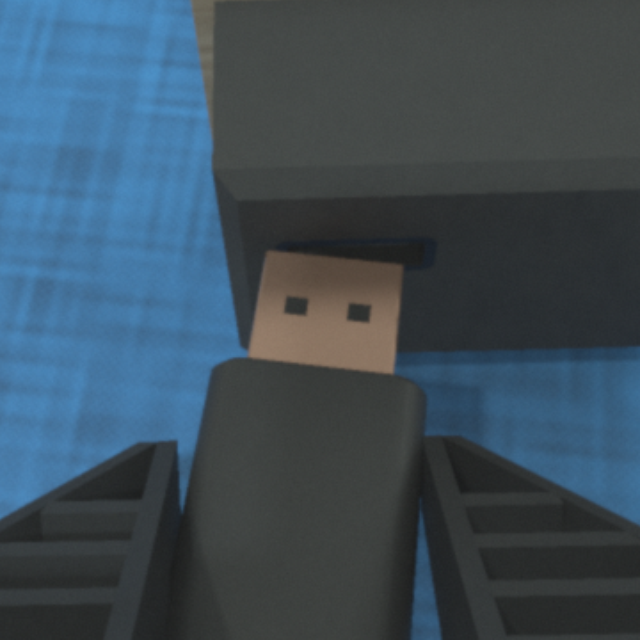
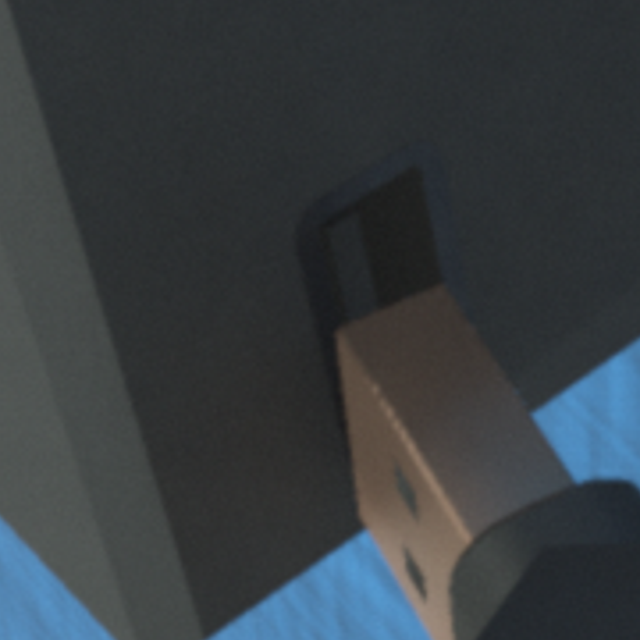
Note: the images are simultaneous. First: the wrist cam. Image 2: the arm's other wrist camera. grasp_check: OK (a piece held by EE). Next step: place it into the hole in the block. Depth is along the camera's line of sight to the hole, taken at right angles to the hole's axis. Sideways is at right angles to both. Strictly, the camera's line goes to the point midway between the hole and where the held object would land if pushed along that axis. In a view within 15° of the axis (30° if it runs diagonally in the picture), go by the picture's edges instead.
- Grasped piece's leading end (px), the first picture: (334,271)
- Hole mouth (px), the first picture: (355,255)
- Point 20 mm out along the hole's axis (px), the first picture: (367,476)
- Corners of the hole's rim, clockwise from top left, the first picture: (287,245), (426,241), (422,265), (288,268)
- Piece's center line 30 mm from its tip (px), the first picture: (289,604)
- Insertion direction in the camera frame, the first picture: [-0.01, -0.85, 0.52]
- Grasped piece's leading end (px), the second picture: (399,400)
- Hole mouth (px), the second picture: (393,309)
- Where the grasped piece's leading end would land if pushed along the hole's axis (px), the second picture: (364,371)
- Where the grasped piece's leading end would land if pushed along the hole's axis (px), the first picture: (333,247)
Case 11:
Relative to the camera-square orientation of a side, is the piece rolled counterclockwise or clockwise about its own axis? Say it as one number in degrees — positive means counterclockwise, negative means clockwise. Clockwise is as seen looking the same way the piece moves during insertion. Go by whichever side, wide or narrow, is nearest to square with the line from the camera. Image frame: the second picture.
-15.2
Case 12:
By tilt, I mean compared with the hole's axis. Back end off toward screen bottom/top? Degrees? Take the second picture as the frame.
Toward screen bottom, 14.4°
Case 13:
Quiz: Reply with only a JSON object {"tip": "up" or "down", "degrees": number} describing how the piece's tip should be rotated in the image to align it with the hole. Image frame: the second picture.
{"tip": "down", "degrees": 14.4}
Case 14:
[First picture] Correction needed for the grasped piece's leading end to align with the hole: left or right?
Right
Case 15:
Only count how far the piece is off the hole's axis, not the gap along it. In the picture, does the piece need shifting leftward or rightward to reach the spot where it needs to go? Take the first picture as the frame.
It needs shifting rightward.
